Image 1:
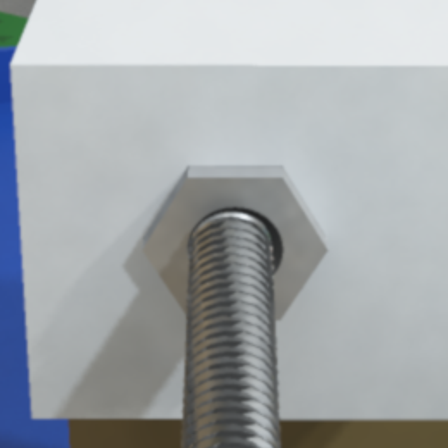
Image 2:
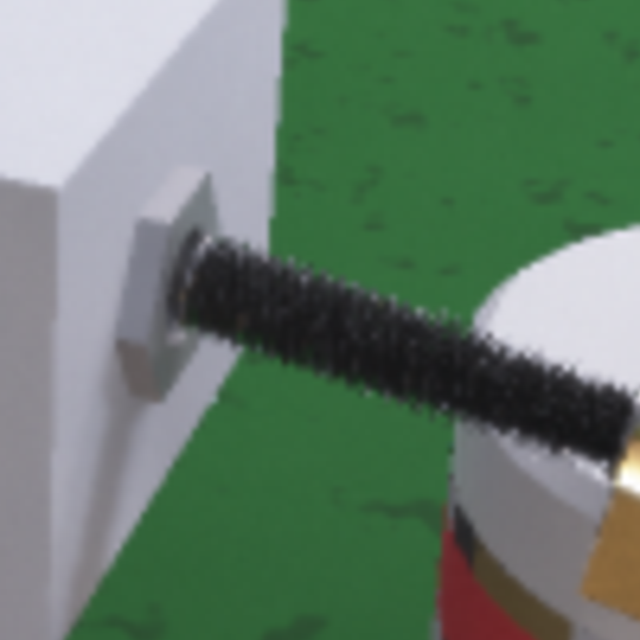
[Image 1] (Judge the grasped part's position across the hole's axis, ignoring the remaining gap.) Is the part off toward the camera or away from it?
toward

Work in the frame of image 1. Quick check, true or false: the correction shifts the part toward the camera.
False

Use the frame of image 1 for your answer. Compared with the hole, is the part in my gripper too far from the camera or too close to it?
It's too close to the camera.

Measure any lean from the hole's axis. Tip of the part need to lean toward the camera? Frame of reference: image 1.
No
